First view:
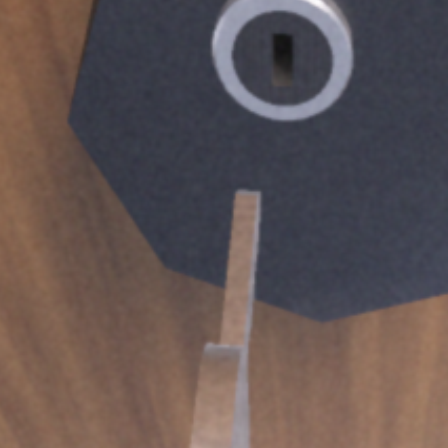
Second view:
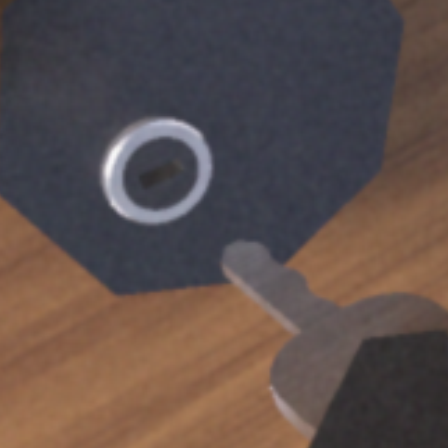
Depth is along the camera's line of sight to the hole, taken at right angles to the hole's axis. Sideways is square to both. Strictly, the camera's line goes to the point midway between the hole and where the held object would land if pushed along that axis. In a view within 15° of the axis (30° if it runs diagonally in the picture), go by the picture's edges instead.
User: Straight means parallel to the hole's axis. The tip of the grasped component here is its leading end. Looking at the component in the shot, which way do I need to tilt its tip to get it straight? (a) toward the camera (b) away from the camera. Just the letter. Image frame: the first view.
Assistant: b

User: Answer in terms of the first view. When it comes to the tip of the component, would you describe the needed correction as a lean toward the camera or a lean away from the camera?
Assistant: Away

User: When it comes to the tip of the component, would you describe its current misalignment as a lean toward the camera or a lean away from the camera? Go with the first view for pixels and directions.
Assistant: Toward

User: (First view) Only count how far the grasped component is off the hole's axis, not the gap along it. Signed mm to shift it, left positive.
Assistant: -2.8 mm

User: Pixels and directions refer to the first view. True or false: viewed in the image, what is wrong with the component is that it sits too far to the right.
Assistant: False

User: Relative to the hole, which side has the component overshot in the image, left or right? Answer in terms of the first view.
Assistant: Left
